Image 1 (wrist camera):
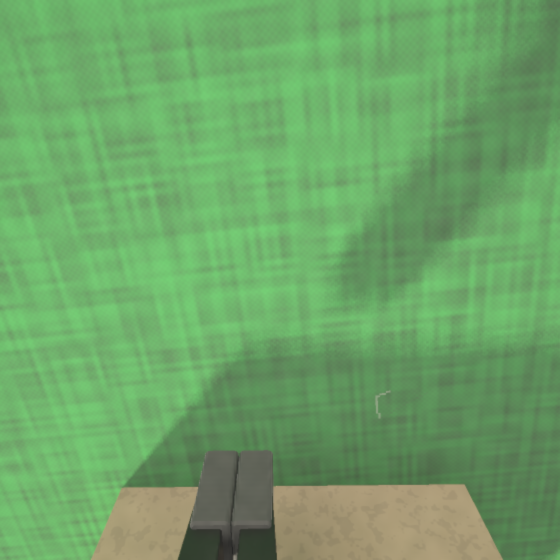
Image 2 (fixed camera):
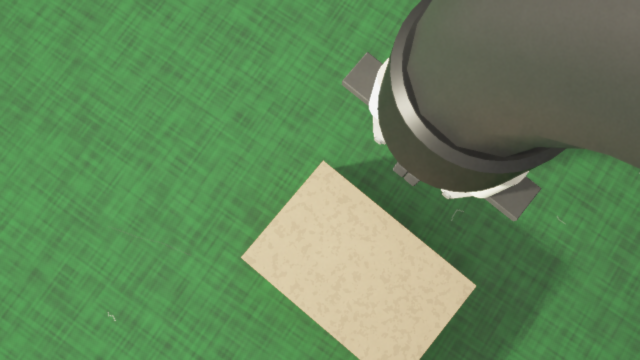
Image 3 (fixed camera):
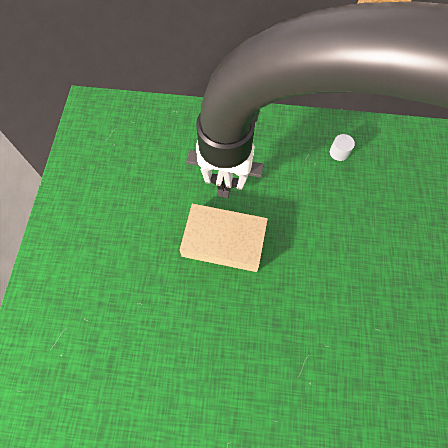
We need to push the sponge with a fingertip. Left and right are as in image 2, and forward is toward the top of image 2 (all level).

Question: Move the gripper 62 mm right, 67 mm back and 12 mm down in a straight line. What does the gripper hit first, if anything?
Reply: Nothing
